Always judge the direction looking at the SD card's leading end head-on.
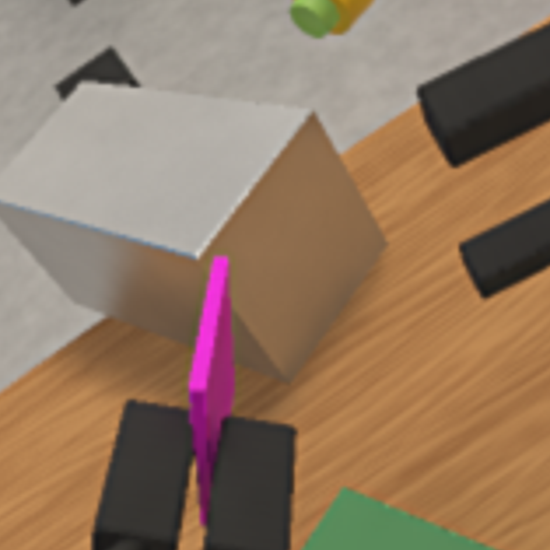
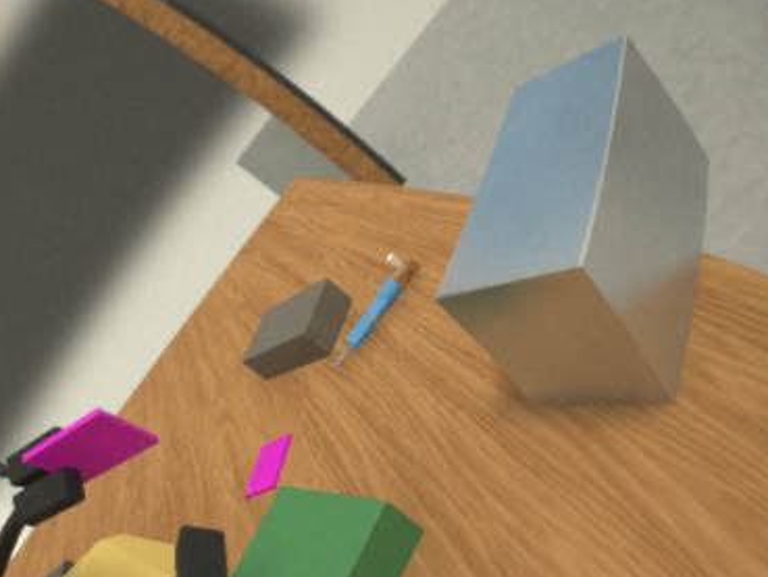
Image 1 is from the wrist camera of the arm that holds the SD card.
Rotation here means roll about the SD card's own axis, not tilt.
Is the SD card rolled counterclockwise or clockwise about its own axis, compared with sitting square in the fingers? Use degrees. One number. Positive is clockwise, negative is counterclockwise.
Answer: 10

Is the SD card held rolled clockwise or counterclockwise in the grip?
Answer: Clockwise
